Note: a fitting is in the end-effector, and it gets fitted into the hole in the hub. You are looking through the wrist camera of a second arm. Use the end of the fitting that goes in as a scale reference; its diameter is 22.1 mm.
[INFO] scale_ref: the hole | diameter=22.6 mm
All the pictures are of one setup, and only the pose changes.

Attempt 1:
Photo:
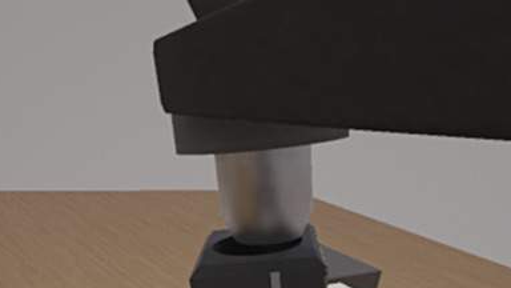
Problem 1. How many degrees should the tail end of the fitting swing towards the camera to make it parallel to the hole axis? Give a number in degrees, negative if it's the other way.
2
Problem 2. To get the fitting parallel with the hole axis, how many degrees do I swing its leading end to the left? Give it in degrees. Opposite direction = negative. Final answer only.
0
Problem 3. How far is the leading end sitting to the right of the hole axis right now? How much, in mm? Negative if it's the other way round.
3
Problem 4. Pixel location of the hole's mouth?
[257, 242]
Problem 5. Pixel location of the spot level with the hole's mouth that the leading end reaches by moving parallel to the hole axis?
[269, 241]

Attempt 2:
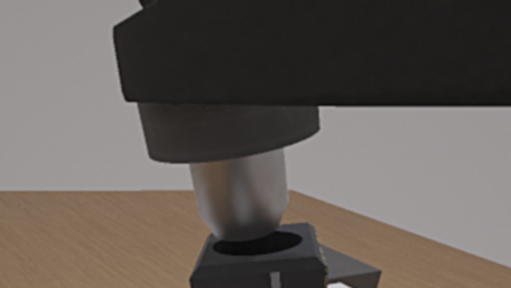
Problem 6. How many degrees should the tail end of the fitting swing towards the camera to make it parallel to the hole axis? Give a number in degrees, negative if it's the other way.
-6
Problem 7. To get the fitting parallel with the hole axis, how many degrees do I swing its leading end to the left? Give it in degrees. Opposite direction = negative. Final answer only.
3
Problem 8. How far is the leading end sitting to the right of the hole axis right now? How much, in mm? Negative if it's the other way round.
-2
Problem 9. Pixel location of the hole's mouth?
[257, 242]
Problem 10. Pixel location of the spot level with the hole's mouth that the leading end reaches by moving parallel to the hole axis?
[248, 240]

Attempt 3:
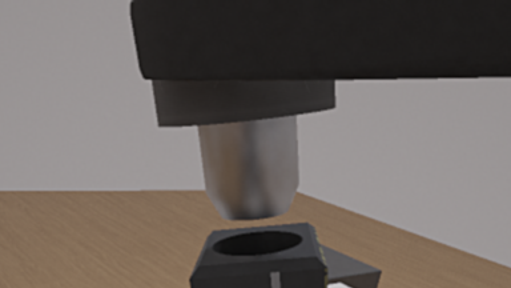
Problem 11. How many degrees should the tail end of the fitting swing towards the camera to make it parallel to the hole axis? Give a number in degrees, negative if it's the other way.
0
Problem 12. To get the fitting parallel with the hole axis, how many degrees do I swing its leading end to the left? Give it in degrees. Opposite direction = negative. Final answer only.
0
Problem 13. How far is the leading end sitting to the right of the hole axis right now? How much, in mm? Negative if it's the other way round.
0
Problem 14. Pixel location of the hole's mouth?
[257, 242]
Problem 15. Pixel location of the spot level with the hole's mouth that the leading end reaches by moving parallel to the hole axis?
[257, 242]

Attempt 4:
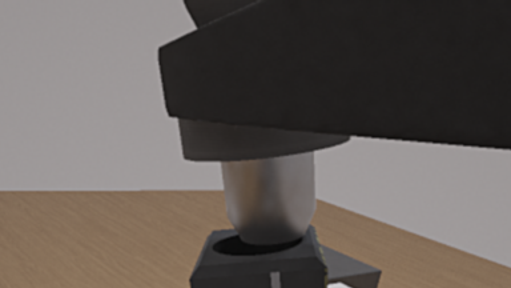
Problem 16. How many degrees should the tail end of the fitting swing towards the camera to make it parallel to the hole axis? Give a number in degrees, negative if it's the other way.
-1
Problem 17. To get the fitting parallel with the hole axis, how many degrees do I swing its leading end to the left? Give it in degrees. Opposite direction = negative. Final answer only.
1
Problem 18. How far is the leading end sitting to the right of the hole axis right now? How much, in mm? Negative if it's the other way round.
4
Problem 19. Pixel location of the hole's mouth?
[257, 242]
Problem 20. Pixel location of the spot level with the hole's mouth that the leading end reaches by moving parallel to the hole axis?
[273, 236]

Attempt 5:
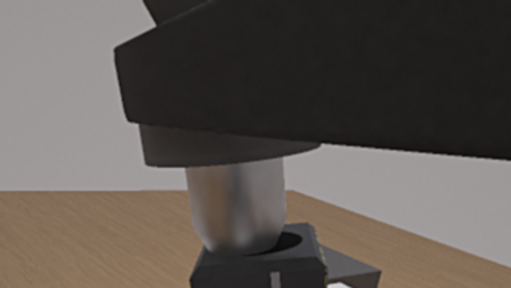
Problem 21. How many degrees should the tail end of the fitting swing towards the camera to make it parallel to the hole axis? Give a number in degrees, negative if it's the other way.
0
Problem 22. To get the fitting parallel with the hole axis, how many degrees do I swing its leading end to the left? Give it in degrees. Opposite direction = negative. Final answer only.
0
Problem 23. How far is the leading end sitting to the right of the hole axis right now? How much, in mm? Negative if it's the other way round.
-4
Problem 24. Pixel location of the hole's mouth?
[257, 242]
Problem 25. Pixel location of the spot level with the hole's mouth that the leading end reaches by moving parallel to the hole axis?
[242, 247]

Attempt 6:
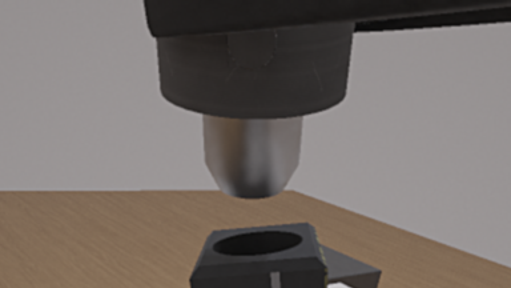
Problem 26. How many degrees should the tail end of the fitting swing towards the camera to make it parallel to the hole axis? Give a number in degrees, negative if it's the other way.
-15
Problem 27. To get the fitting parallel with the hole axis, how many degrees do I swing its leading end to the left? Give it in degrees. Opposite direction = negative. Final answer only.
-6
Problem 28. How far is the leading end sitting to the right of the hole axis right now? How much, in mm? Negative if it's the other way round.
0
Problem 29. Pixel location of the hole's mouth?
[257, 242]
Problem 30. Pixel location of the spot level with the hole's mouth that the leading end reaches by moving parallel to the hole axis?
[256, 239]
